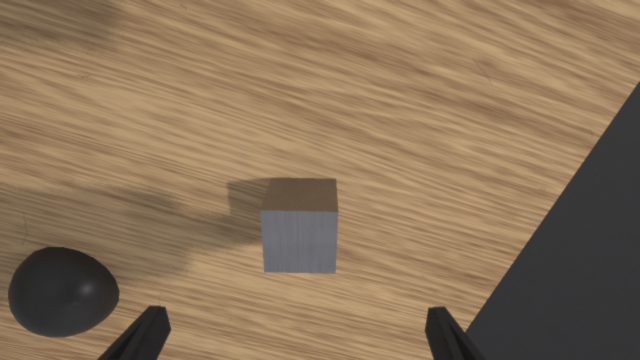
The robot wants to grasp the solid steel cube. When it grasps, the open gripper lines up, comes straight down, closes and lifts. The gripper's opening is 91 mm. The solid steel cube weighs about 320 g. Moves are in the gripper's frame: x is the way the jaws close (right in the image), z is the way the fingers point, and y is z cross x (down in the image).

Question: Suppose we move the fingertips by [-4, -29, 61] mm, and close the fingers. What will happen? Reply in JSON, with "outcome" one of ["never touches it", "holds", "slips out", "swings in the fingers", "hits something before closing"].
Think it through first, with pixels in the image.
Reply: Open fingertips: [201, 173] and [392, 173]
Their height above the table: 16 mm
Way in: clear.
Between the pads: nothing. They close 4 mm to the side of it.
Answer: {"outcome": "never touches it"}
